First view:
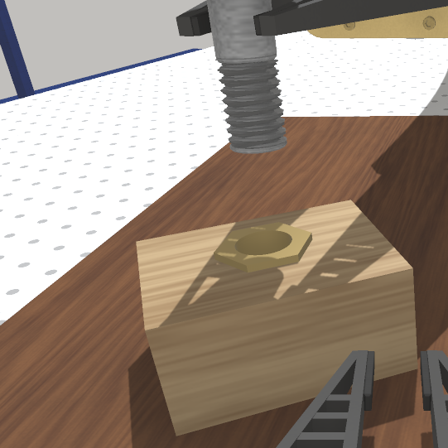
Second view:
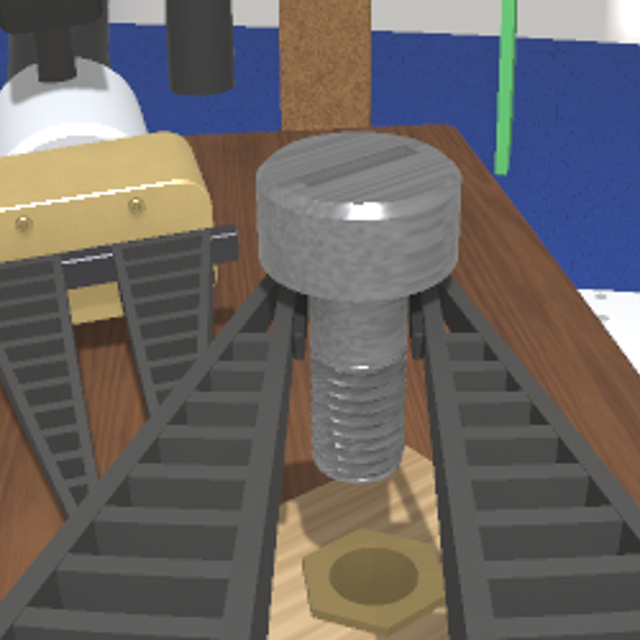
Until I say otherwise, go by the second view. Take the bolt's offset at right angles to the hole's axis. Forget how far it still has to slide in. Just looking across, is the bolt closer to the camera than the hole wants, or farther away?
closer
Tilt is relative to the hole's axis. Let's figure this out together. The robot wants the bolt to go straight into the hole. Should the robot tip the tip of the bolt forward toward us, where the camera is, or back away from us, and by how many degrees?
Forward toward us, 3 degrees.
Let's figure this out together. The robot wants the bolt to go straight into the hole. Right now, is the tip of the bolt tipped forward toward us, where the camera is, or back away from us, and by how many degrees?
Back away from us, 3 degrees.
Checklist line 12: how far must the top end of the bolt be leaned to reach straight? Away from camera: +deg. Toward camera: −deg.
3°
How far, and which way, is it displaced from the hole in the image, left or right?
3.0 mm left
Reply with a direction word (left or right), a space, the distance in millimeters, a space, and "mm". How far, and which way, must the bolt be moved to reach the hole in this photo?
right 3.0 mm
